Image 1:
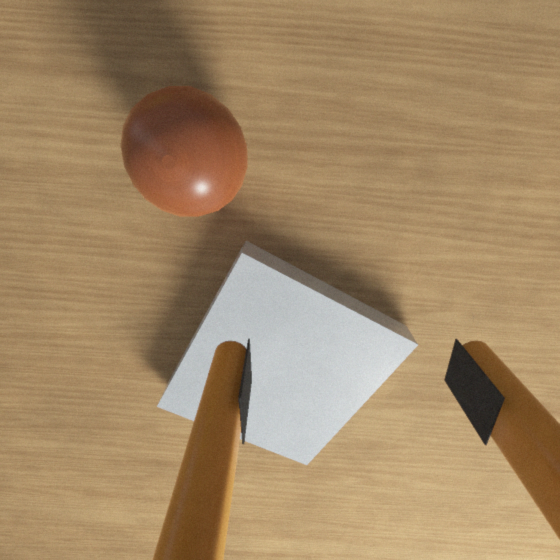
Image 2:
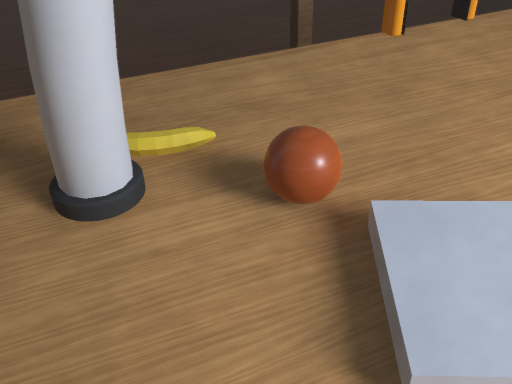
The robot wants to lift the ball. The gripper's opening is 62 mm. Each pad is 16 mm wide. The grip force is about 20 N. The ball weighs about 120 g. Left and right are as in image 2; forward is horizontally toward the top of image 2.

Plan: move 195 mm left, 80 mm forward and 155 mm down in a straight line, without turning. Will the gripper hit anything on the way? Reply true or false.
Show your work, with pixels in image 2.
Path of the gripper's tip: (428, 25) to (203, 150)
Height above the table: 167 mm to 12 mm
Nothing is in the way.
Answer: false
